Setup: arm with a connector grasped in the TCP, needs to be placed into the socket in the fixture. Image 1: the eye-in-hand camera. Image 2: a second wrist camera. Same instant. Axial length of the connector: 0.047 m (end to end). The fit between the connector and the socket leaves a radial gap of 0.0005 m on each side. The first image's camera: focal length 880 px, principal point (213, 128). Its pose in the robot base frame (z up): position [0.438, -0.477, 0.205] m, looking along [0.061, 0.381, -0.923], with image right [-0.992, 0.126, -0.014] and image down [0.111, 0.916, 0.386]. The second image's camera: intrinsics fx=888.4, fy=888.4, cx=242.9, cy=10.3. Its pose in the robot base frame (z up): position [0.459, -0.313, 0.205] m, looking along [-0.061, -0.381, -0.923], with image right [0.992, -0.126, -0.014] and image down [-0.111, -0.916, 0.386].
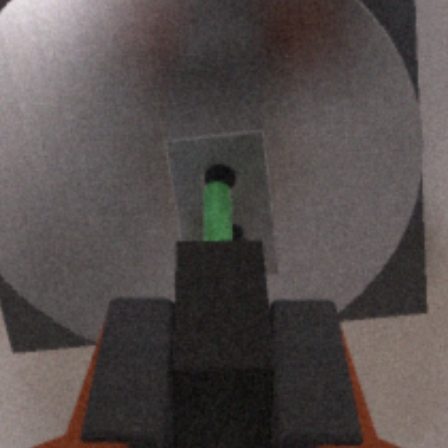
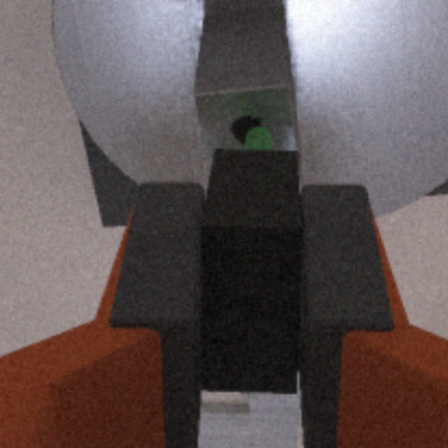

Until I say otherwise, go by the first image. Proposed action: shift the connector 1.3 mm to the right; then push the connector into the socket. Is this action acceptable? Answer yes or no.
No. Swing the connector's rear end 9° toward the viewer, pivoting on its leading end. Turn it 7° anticlockwise, as seen from its rear end. Then make that move, and guide it straight in.
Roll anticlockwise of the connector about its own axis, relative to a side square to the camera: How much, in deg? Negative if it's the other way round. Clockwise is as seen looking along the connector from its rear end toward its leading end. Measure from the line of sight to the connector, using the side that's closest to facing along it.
-2
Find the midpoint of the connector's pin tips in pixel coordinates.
(216, 219)
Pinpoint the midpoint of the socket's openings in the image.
(224, 209)
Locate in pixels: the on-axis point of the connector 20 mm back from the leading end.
(218, 296)
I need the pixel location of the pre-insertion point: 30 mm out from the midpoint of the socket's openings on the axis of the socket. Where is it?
(223, 303)
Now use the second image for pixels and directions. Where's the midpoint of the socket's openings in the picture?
(251, 159)
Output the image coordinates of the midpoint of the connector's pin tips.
(258, 169)
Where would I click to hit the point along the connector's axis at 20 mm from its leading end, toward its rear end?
(255, 219)
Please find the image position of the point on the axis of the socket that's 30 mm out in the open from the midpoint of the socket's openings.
(250, 264)
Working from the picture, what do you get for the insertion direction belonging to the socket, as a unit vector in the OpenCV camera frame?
[0.01, -0.39, 0.92]
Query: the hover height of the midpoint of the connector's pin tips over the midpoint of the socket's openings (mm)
3.4
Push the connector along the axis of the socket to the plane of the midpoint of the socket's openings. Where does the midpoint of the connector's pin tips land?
(258, 159)
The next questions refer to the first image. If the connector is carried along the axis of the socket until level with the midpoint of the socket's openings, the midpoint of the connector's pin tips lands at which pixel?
(216, 210)
